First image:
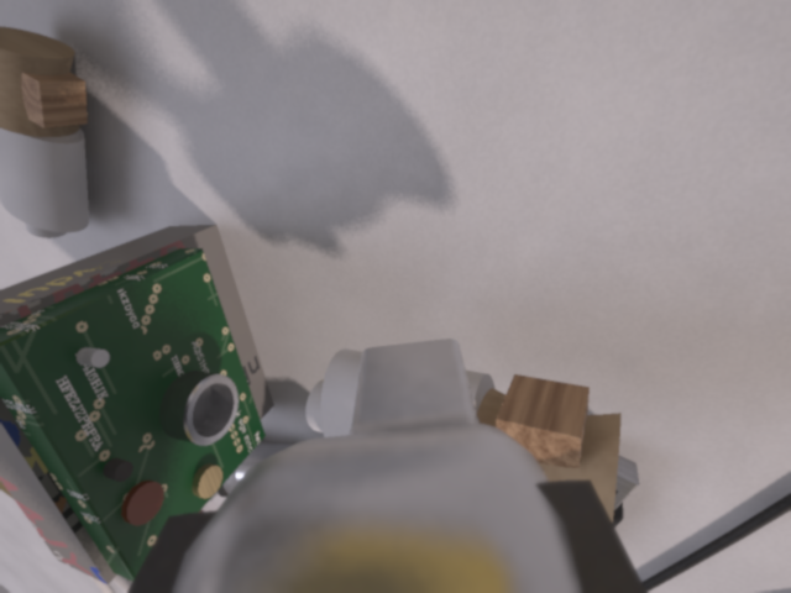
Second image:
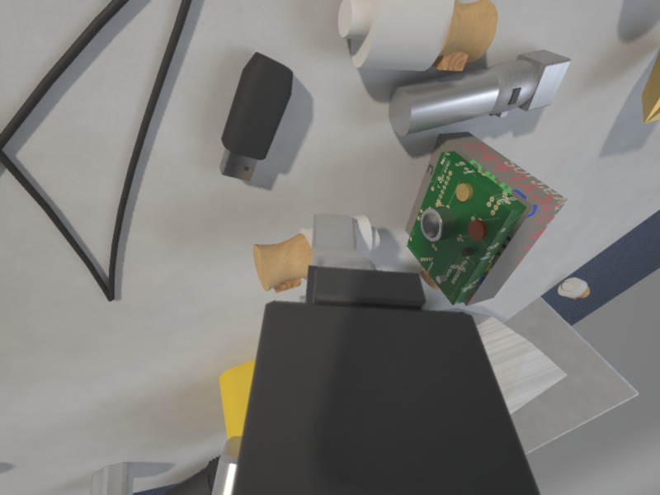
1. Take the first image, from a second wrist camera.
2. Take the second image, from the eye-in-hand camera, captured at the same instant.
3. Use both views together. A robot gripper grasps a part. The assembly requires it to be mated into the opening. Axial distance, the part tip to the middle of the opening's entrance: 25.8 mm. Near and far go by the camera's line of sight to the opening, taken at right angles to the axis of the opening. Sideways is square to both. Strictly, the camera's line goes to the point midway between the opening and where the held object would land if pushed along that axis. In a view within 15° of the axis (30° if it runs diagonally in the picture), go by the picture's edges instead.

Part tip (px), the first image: (321, 403)
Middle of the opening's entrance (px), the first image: (214, 409)
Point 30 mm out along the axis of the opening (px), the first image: (336, 434)
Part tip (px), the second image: (373, 237)
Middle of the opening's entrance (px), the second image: (430, 225)
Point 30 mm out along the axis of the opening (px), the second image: (369, 236)
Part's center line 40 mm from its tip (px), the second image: (284, 261)
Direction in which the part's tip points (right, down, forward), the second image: [0.89, -0.24, 0.39]
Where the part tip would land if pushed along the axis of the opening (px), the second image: (423, 227)
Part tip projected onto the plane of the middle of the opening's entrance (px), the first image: (219, 386)
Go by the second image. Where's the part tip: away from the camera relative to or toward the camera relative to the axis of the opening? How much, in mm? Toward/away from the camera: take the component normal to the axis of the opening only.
Away, 5 mm
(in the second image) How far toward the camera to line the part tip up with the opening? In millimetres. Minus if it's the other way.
5
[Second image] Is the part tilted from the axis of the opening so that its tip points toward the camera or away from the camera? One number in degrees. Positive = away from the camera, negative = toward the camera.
4
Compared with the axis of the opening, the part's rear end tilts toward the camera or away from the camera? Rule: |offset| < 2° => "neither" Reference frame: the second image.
Toward
